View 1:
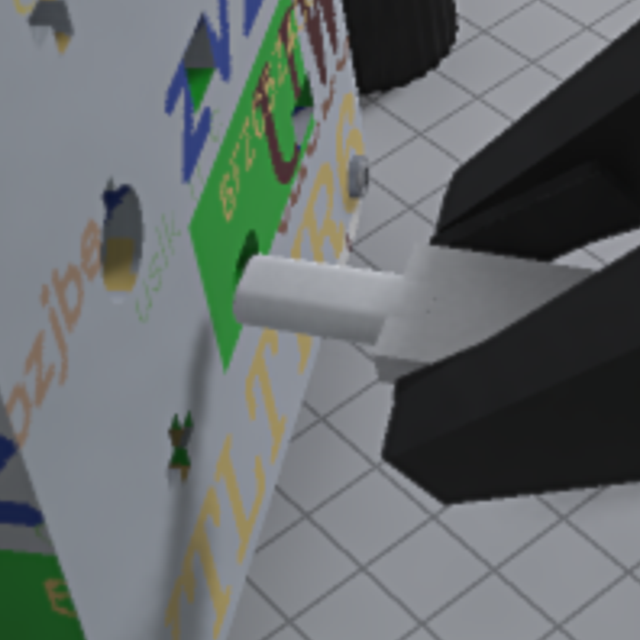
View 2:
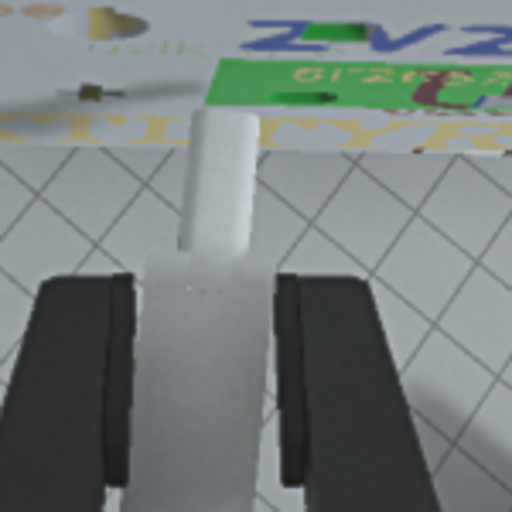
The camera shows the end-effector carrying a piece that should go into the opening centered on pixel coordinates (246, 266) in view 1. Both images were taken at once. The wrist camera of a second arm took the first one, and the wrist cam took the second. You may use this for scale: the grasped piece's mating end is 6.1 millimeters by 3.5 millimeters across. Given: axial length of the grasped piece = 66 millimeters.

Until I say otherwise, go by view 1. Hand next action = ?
Tilt the piece's tail end 4 degrees up in the image and 4 degrees away from the camera, pivoting on its leading end. Roll it 4 degrees clockwise, as seen from its tail end. Move the piece 1.7 mm up in the image and 9.2 mm away from the camera. Then push it straight in.
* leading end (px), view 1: (247, 288)
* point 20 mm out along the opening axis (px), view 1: (485, 283)
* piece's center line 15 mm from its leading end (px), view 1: (430, 316)
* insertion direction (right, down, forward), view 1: [-0.96, -0.04, 0.29]
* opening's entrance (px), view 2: (301, 97)
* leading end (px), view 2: (226, 114)
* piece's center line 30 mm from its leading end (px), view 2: (189, 482)
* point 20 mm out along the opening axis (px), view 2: (307, 324)
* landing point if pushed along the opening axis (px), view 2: (225, 80)
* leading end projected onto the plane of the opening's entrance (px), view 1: (209, 286)

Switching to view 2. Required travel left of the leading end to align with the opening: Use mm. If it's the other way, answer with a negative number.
-6.9
